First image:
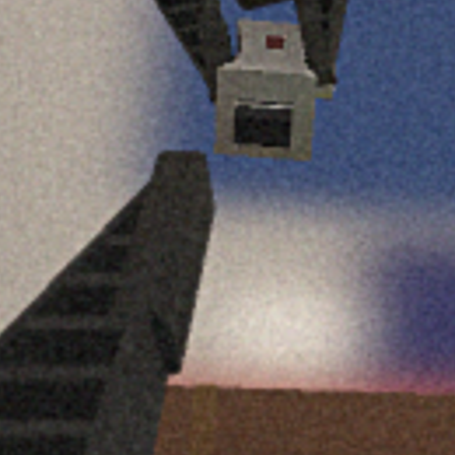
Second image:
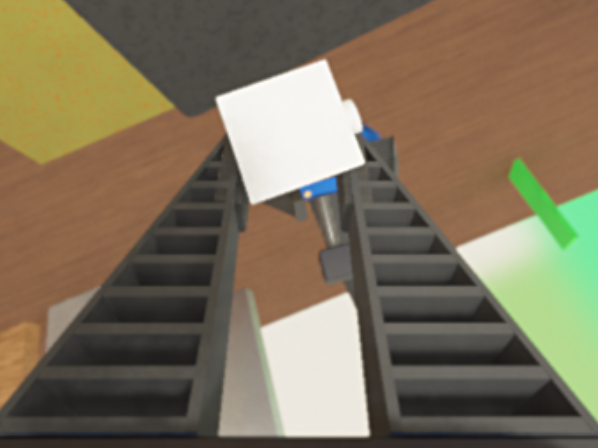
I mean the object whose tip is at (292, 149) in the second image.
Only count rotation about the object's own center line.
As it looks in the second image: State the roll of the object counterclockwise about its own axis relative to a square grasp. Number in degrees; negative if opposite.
20
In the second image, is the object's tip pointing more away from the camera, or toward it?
away
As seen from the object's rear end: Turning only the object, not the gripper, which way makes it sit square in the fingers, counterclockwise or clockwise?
clockwise
